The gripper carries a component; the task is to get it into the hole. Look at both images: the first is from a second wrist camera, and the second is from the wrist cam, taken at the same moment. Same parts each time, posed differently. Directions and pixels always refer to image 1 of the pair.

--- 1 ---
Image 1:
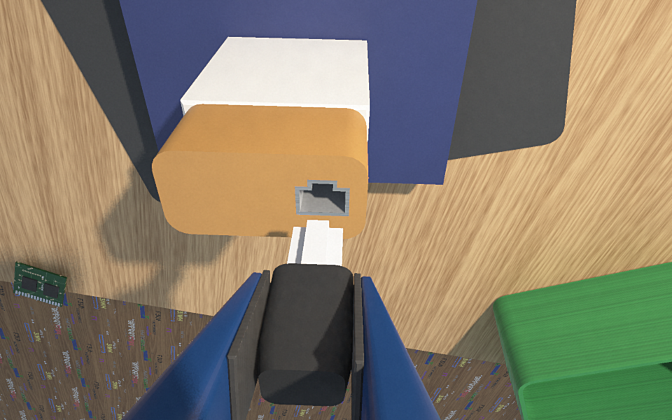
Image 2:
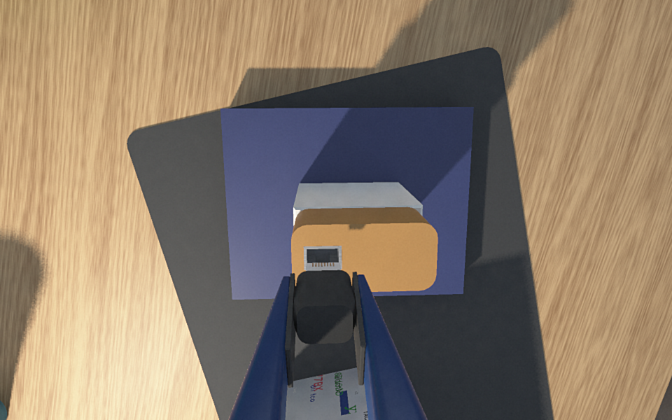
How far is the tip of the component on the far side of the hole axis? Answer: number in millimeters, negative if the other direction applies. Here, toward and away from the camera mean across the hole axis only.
0

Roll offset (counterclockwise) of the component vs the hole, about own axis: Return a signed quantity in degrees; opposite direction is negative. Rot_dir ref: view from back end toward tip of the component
0.0

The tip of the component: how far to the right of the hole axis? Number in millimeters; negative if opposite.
0

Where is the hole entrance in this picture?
(322, 201)

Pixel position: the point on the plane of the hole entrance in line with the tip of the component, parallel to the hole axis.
(322, 201)

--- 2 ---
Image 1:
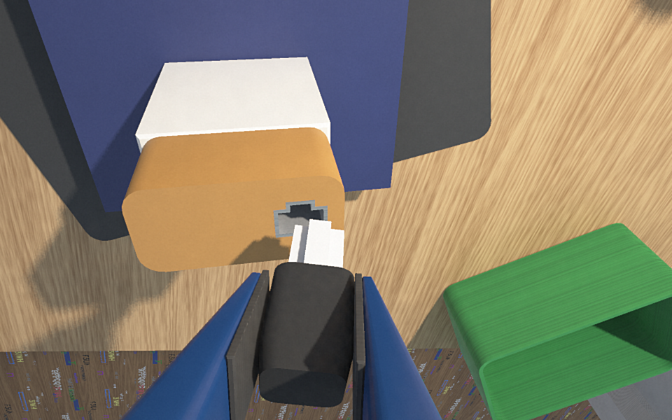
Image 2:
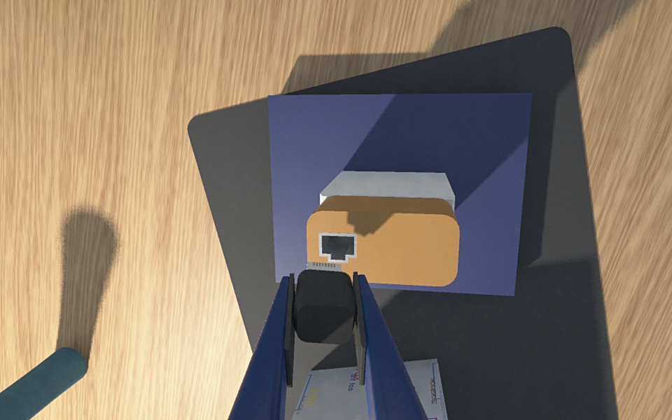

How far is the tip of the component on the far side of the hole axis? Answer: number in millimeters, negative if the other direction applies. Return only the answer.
-5

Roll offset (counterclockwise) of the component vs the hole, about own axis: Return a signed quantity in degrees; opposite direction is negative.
-6.0

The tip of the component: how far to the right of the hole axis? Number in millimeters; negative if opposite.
4

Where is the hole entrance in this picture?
(301, 221)

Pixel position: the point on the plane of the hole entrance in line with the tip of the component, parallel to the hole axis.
(311, 204)

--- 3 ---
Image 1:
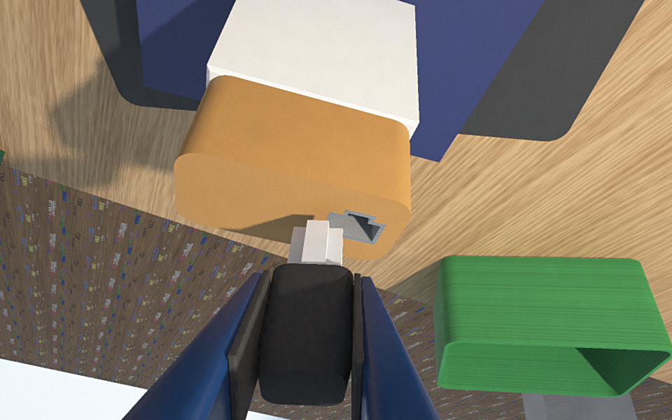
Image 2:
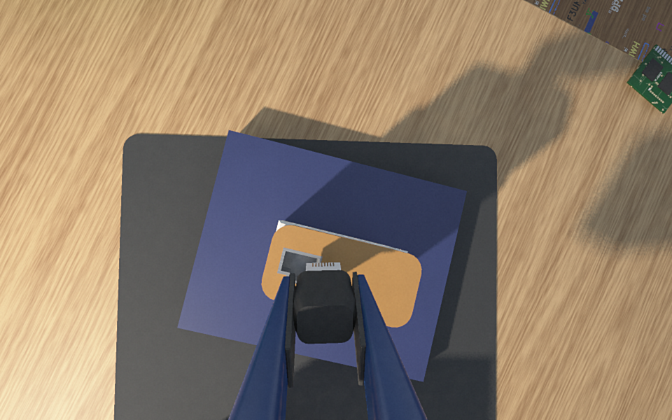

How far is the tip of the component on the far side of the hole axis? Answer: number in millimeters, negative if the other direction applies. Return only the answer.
-2

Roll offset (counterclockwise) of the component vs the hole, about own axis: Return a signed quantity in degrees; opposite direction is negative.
15.1

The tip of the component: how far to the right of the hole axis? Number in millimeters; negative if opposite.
-8

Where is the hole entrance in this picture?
(352, 228)

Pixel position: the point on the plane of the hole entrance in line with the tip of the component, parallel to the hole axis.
(320, 221)

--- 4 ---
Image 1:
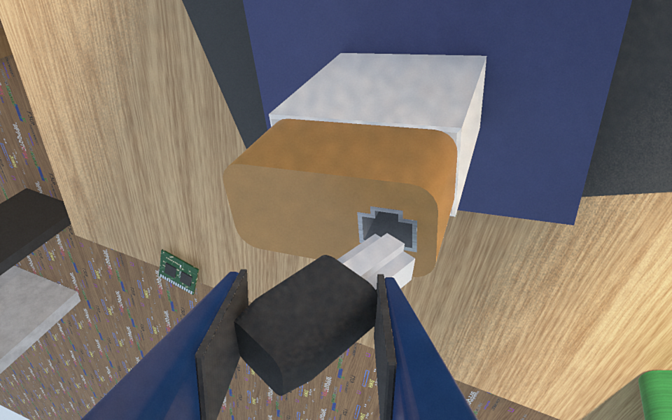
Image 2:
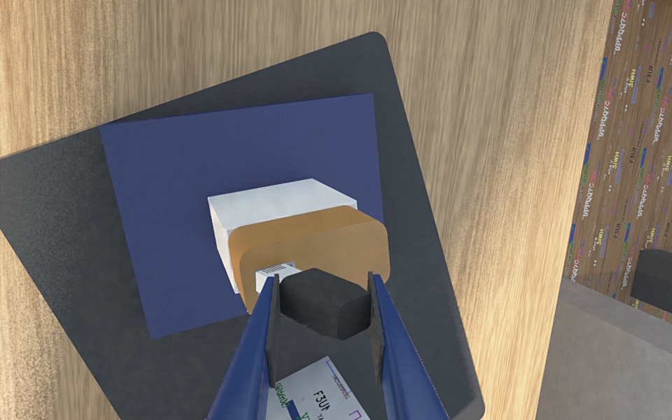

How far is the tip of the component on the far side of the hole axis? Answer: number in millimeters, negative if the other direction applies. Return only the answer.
2

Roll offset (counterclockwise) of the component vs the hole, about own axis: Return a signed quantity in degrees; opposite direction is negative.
-7.3

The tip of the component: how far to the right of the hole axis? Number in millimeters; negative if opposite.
4

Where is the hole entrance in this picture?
(387, 232)

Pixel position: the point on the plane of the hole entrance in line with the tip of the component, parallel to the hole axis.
(398, 243)

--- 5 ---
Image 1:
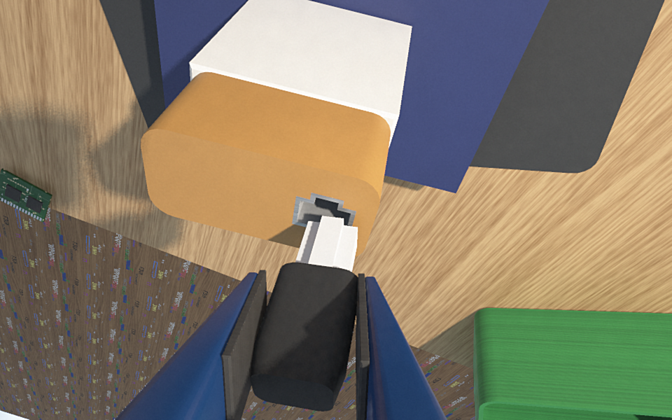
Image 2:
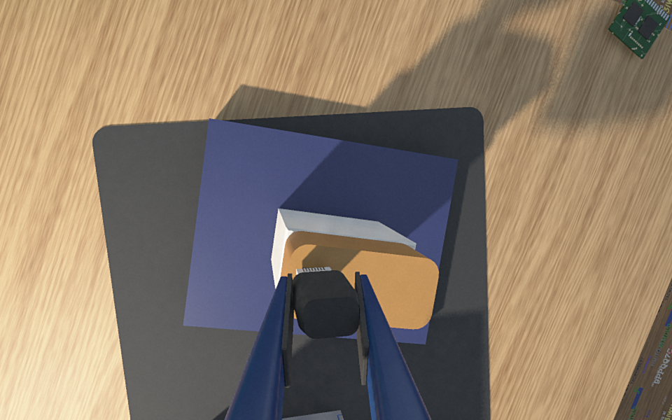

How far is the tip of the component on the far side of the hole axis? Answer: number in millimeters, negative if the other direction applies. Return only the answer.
2

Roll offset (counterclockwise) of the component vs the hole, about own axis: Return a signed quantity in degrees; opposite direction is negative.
9.9

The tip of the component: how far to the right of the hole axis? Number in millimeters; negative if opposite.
3

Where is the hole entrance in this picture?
(323, 217)

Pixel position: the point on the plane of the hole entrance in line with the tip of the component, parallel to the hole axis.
(334, 226)

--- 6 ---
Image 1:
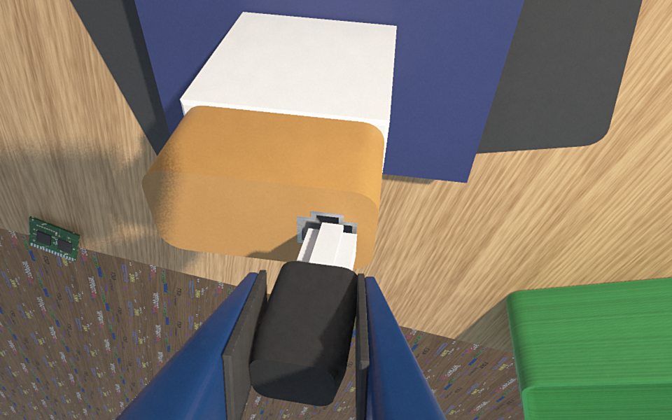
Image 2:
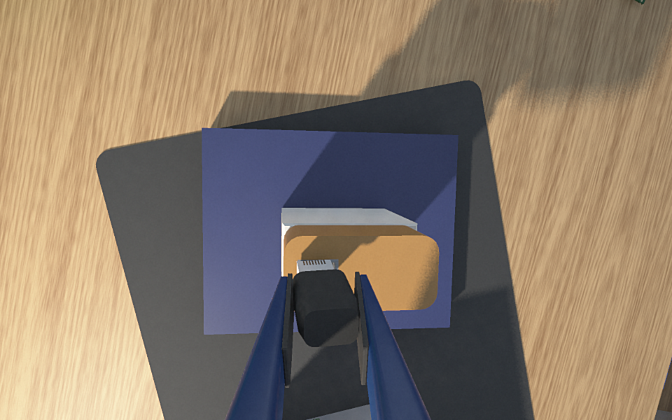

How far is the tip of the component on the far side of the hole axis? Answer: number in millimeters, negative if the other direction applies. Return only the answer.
1

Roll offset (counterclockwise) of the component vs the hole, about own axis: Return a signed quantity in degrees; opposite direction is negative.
2.1

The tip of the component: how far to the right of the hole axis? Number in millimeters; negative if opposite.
2

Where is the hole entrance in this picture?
(326, 232)

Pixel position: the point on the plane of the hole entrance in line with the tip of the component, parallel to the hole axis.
(333, 238)
